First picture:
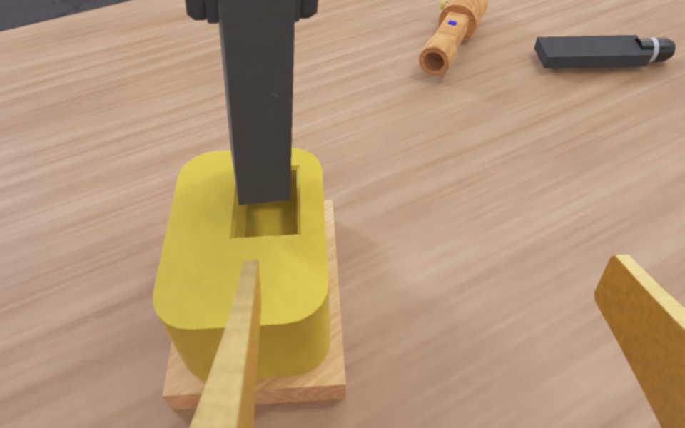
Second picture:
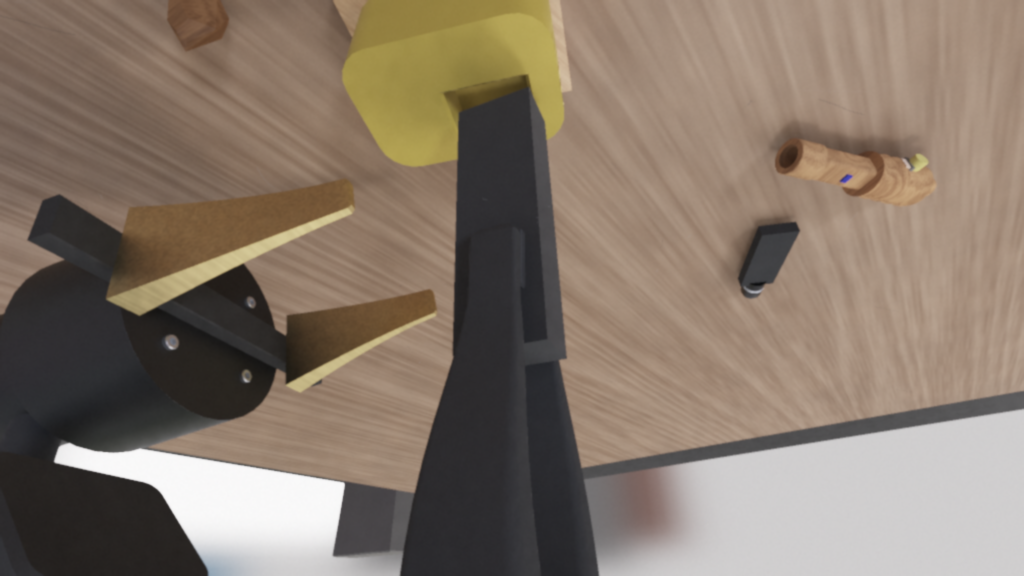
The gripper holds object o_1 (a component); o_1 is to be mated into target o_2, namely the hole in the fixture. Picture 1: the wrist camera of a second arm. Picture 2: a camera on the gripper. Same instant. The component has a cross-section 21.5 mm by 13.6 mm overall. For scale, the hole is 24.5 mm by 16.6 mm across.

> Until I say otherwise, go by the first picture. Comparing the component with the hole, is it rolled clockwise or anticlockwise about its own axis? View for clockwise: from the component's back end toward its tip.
anticlockwise
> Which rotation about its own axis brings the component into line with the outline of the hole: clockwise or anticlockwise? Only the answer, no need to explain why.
clockwise
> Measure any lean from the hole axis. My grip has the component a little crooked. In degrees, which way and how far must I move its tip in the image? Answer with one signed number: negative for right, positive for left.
-6°
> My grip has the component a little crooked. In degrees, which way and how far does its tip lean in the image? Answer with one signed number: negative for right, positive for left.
6°
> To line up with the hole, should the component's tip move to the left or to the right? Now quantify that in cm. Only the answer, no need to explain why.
right, 0.1 cm
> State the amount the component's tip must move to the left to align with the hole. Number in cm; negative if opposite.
-0.1
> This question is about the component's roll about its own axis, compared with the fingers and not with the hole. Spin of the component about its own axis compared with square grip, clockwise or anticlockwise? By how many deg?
0°
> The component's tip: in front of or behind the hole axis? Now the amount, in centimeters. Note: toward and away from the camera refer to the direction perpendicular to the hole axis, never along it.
behind, 0.4 cm
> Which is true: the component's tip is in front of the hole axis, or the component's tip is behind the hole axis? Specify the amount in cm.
behind, 0.4 cm
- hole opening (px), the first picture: (267, 199)
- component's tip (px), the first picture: (259, 173)
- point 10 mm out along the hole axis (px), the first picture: (262, 173)
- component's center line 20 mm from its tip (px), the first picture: (257, 115)
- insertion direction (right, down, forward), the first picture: [0.01, 0.67, 0.75]
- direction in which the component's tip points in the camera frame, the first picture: [-0.08, 0.67, 0.74]
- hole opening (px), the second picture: (491, 110)
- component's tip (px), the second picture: (502, 117)
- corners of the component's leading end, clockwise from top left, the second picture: (458, 112), (528, 86), (545, 121), (479, 144)
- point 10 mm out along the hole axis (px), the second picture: (490, 132)
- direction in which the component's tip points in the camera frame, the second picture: [-0.03, -0.89, 0.46]
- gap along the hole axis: 0.6 cm
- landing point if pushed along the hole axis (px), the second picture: (502, 103)
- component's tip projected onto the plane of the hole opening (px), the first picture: (262, 189)
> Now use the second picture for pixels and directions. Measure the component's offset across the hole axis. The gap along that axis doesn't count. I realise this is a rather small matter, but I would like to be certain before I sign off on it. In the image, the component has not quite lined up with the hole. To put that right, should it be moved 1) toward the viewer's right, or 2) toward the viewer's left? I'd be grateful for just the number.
2
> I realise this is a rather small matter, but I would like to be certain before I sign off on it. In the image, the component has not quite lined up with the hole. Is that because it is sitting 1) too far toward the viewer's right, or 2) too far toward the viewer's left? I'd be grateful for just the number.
1
